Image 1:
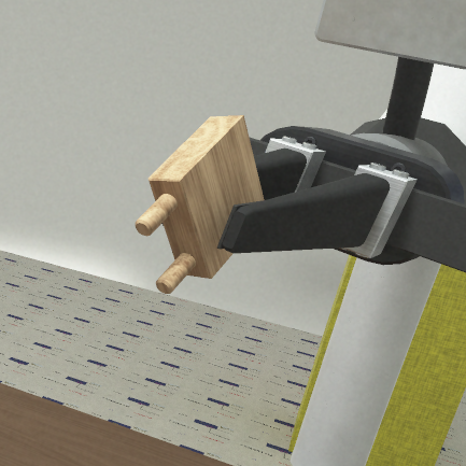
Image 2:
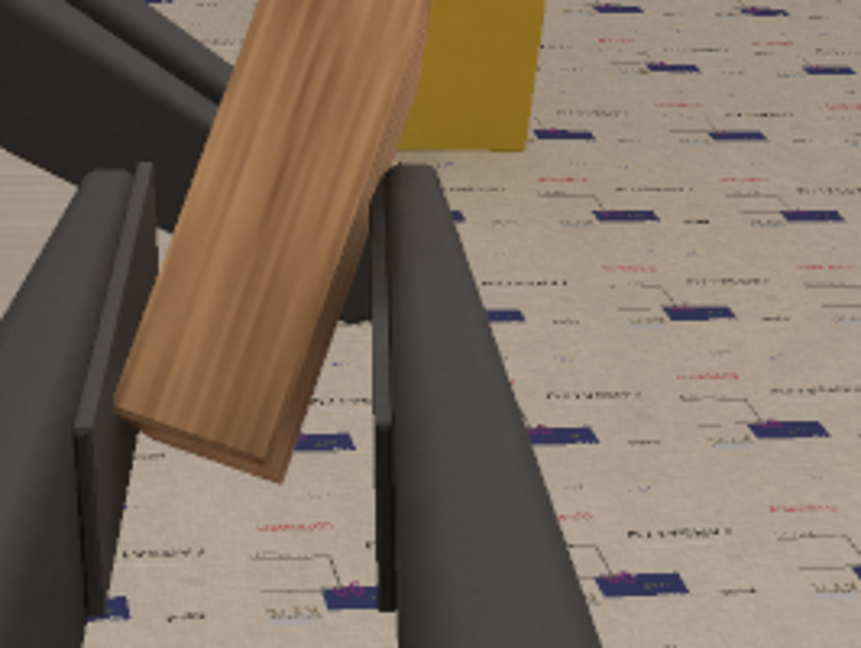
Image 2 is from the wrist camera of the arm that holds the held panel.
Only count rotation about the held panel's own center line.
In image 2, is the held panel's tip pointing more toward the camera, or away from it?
away
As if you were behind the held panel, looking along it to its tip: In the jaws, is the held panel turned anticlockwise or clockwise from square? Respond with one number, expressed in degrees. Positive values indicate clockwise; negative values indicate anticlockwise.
20
